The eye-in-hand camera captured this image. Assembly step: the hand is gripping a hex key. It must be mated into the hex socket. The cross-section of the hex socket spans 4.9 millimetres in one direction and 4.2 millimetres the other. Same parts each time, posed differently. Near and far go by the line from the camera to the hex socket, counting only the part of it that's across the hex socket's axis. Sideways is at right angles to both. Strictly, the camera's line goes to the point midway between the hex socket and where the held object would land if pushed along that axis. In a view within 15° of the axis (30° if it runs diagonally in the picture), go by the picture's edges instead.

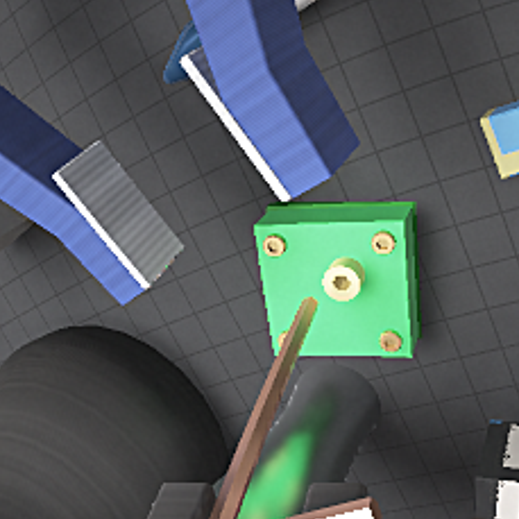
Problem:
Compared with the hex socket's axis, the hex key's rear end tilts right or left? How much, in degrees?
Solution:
4 degrees right
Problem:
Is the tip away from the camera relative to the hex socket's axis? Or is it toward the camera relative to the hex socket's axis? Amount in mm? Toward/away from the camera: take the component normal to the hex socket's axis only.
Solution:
4.1 mm away

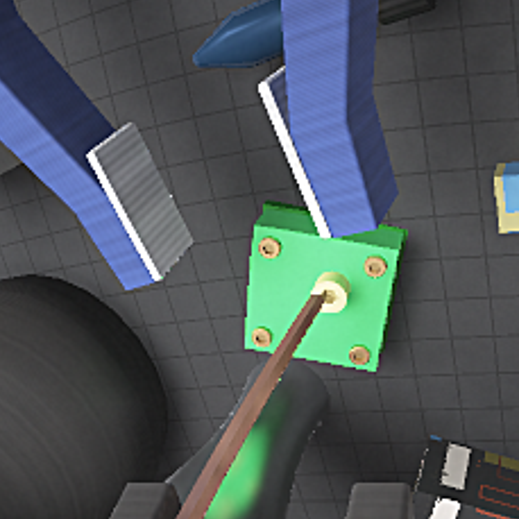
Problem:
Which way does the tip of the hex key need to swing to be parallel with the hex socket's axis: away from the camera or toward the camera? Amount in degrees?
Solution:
3 degrees away
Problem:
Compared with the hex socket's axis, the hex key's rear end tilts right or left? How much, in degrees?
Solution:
5 degrees left
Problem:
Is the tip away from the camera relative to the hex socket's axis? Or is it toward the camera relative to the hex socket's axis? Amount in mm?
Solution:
6.7 mm toward

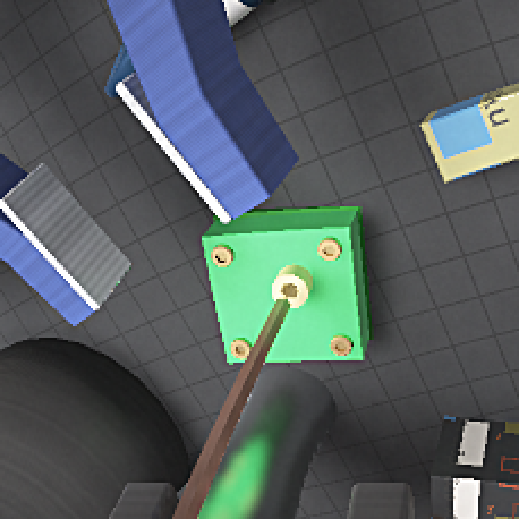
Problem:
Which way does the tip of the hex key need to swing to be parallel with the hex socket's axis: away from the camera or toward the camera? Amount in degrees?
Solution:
0 degrees
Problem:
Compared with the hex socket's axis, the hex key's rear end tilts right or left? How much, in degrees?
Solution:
0 degrees
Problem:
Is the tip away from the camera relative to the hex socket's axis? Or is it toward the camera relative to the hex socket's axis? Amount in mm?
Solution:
0.0 mm

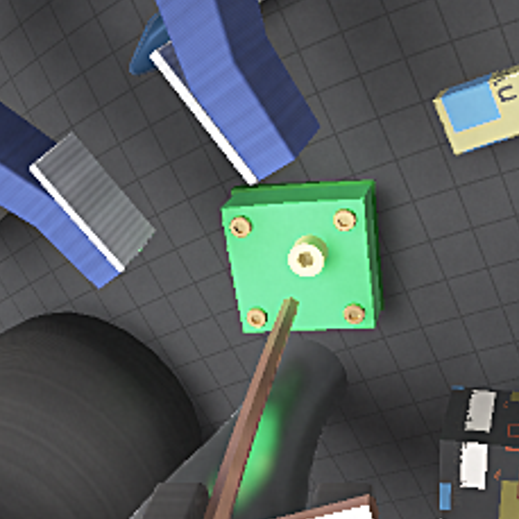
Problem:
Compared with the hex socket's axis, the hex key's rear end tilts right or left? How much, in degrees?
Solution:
3 degrees right
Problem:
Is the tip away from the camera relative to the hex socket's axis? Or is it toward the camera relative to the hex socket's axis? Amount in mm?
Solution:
3.0 mm away

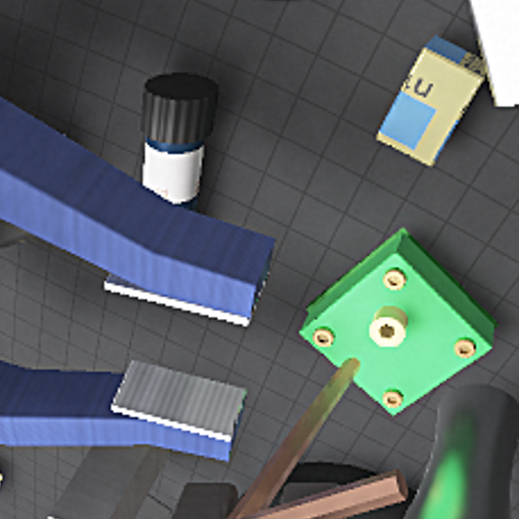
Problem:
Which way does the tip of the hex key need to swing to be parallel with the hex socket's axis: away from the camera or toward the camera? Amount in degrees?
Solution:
15 degrees toward
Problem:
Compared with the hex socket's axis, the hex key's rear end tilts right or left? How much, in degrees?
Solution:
6 degrees left

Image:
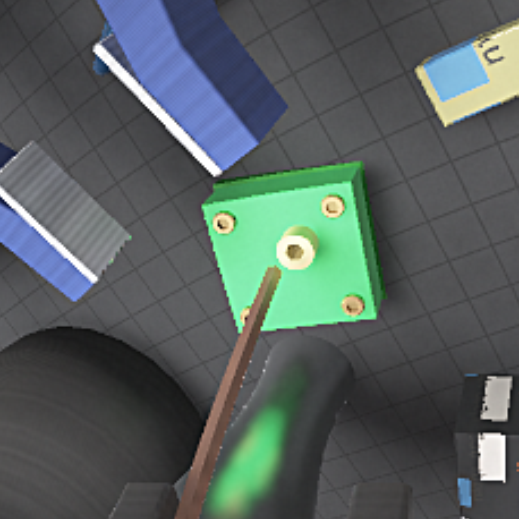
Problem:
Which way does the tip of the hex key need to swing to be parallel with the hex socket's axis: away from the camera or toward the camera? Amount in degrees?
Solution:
5 degrees away
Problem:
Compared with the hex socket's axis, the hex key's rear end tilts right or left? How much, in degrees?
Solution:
4 degrees right
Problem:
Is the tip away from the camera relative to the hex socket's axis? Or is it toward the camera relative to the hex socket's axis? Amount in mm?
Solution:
2.5 mm away

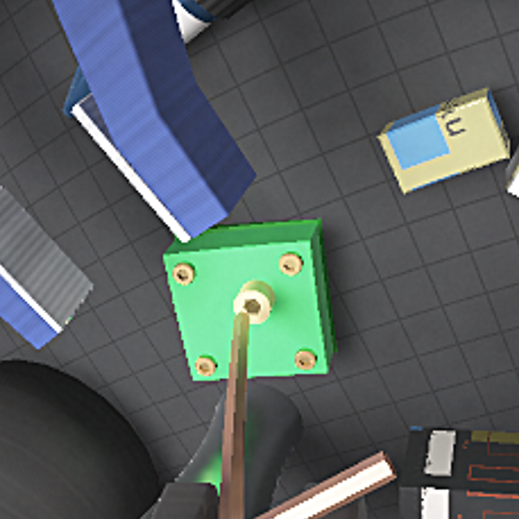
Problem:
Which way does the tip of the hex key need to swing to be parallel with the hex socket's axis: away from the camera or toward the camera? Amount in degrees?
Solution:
8 degrees toward
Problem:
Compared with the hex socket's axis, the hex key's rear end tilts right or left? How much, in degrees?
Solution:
9 degrees right
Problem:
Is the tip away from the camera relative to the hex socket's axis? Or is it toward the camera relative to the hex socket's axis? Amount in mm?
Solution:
0.9 mm away

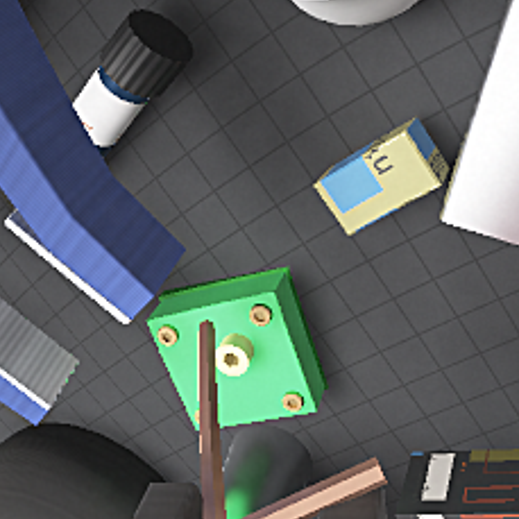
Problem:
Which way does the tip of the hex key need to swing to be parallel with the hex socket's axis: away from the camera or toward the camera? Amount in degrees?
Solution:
14 degrees toward
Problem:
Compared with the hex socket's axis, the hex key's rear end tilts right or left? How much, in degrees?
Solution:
14 degrees right
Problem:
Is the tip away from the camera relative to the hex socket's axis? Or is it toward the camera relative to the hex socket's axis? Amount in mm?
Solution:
11.2 mm toward
